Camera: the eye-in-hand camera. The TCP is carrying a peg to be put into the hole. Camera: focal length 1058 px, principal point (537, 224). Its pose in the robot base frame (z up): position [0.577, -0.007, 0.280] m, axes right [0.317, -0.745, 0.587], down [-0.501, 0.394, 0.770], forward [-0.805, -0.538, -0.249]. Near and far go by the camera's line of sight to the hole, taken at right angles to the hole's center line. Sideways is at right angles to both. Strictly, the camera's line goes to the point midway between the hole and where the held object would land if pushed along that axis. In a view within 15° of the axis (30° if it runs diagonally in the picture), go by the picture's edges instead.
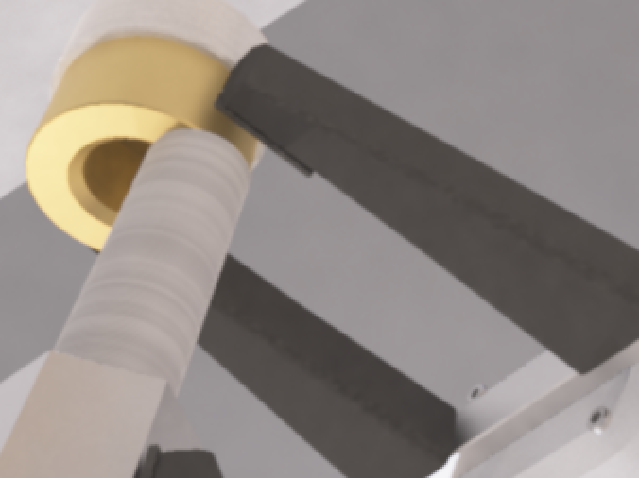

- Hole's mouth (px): (135, 187)
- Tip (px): (198, 170)
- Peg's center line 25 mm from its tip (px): (151, 287)
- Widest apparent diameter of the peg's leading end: 106 px
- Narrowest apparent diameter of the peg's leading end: 76 px
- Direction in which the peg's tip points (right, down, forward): [0.01, -0.65, 0.76]
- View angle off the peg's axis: 41°
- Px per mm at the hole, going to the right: 7.0
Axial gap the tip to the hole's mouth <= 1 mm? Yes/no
Yes
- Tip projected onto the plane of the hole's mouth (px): (199, 168)
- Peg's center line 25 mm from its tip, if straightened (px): (163, 290)
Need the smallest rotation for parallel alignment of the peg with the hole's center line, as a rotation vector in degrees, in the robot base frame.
[3, -1, 0]
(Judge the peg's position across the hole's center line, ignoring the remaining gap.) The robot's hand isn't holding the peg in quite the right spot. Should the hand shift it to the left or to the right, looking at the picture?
It should shift it to the left.
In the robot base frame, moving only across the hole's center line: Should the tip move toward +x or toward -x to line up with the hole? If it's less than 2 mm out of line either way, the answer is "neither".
-x
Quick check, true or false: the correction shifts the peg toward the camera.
False
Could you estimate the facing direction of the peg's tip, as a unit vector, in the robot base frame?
[-0.28, -0.67, -0.69]
